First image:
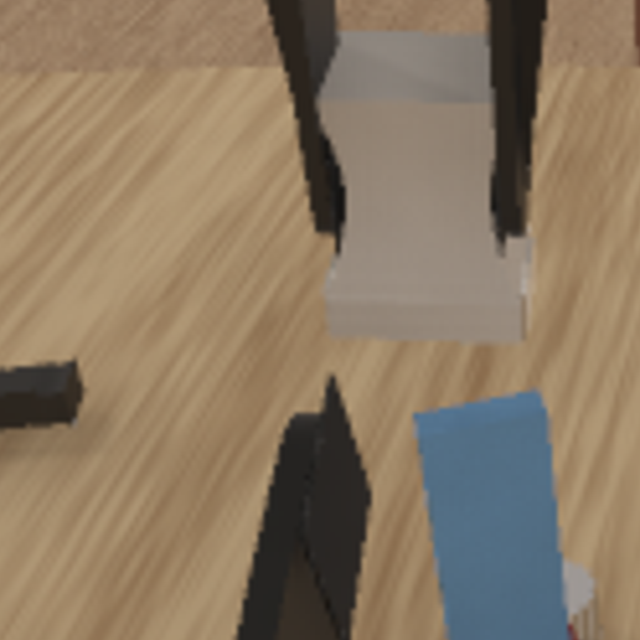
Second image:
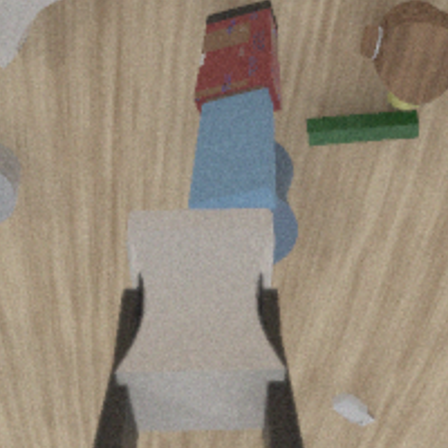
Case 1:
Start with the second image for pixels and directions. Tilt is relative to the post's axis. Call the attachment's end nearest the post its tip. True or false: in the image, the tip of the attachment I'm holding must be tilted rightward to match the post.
True
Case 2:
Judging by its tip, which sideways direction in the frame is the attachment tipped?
Left
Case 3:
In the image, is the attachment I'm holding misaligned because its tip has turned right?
No
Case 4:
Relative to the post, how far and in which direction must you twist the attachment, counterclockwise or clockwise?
Twist it 17.8° counterclockwise.
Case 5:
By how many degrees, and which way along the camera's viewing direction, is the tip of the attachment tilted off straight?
4.8° toward the camera
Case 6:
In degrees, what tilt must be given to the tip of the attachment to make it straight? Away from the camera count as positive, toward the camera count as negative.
+4.8°
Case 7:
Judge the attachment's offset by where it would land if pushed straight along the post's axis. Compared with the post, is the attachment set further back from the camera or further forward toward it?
Further forward
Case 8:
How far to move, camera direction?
4 mm away from the camera.
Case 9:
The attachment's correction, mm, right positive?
7 mm
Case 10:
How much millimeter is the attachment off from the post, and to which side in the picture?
7 mm to the left
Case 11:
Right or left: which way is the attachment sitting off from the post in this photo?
left
